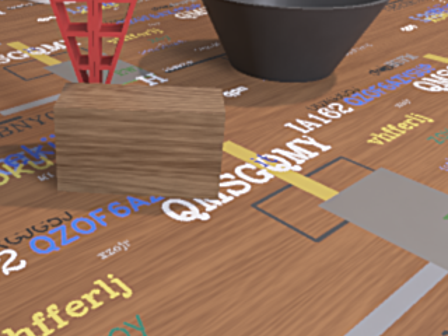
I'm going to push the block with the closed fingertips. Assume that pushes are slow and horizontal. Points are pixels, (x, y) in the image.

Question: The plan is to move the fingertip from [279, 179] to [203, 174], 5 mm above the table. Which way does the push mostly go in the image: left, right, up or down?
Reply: left

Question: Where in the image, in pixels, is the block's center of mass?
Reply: [139, 139]

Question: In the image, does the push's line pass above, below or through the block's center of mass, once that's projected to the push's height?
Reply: Through it

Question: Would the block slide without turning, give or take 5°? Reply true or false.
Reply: true
